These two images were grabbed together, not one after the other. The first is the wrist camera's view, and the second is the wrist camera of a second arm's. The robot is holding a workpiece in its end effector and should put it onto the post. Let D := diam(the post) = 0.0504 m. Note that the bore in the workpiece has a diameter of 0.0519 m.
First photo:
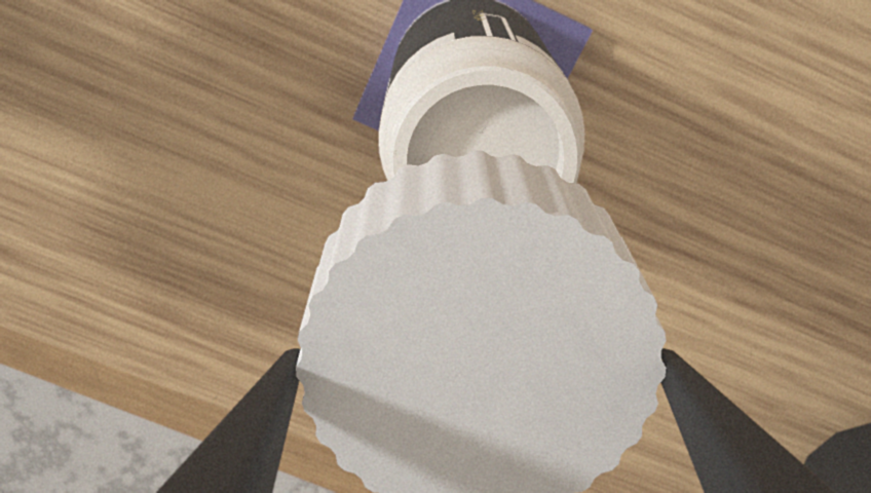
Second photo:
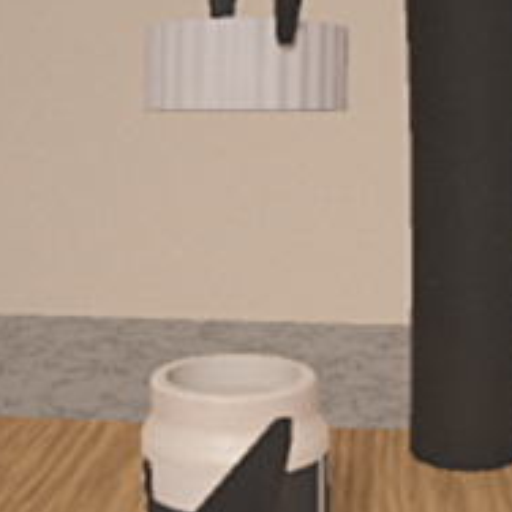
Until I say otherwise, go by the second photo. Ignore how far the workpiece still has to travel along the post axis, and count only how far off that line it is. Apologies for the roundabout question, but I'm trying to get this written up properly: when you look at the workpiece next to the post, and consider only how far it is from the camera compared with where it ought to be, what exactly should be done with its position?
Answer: Move it farther from the camera
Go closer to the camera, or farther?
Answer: Farther.
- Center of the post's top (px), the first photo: (485, 162)
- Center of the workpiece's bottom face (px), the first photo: (473, 304)
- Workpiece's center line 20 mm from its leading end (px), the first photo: (479, 360)
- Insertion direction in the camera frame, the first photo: [0.00, -0.39, 0.92]
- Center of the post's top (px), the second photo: (233, 373)
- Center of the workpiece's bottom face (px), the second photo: (245, 110)
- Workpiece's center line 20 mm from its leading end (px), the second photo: (246, 40)
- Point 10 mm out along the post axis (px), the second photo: (232, 341)
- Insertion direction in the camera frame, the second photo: [-0.03, 0.98, 0.20]
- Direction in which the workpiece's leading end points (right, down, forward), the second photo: [-0.03, 0.98, 0.19]
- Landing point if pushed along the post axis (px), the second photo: (245, 378)
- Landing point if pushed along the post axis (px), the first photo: (461, 169)
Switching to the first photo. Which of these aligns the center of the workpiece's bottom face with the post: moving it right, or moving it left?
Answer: Right
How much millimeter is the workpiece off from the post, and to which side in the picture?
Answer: 6.3 mm to the left
